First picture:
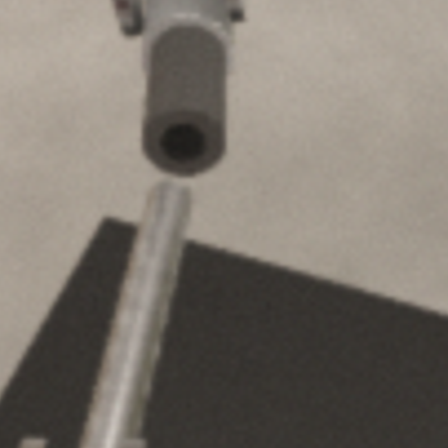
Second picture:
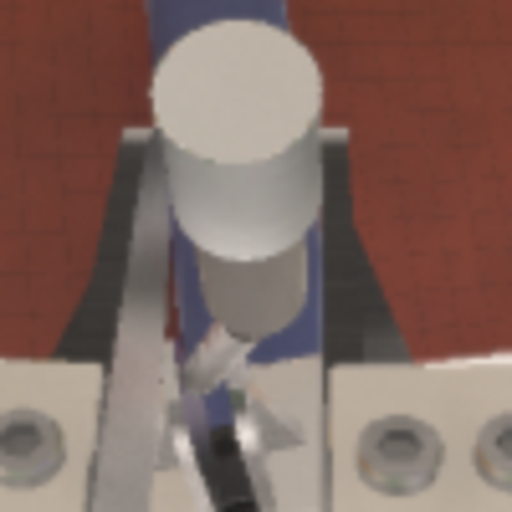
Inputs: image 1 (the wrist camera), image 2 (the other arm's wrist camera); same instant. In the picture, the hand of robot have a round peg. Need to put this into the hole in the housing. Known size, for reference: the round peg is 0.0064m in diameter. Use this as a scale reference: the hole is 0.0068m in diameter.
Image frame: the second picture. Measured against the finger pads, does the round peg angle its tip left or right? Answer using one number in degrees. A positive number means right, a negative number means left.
11

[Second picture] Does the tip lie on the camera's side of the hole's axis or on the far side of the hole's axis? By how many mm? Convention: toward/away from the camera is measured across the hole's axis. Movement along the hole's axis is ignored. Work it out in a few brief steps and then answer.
The second picture: tip at (246, 318), hole at (254, 290)
The first picture: tip at (171, 196), hole at (183, 143)
Let g be the gap along the axis, d the offset away from the second picture's camera, and s the offset to the right in the second picture
s ≈ -1.5 mm
In the second picture it looks 3.6 mm out along the axis: 0.39 g - 0.92 d - 0.01 s = 3.6
In the first picture it looks 7.4 mm out along the axis: 0.54 g + 0.84 d - 0.08 s = 7.4
Solving: g = 11.8 mm, d = 1.1 mm
Answer: 1.1 mm to the far side

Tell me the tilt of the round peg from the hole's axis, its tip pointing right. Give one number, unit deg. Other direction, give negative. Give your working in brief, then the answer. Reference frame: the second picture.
Tip at (246, 318)
50 mm back along its center line: (204, 371)
If it were straight, that would be at (259, 428)
The difference has a component of 48.5 px left
At about 5.98 px/mm, that's 48.5 / 5.98 = 8.1 mm
Its rear end leans asin(8.1 / 50) = 9° that way, so its tip points right
Answer: 9

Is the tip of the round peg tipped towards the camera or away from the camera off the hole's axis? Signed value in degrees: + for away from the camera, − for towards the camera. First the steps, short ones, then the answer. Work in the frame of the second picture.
Tip at (246, 318)
50 mm back along its center line: (204, 371)
If it were straight, that would be at (259, 428)
The difference has a component of 58.7 px away from the camera
At about 5.59 px/mm, that's 58.7 / 5.59 = 10.5 mm
Its rear end leans asin(10.5 / 50) = 12° that way, so its tip points towards the camera
Answer: -12

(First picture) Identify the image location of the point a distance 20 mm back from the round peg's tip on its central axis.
(142, 310)

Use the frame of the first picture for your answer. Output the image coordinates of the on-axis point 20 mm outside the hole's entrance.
(179, 224)

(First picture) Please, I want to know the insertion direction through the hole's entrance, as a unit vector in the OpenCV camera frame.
[0.05, -0.65, 0.76]

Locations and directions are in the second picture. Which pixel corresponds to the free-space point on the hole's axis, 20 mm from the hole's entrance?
(260, 346)

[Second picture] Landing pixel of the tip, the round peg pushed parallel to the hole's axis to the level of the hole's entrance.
(242, 283)

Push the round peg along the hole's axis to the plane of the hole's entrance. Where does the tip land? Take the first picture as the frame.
(173, 149)

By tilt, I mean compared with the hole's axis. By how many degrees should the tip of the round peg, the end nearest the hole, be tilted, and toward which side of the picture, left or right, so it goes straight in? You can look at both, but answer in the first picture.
8° to the left
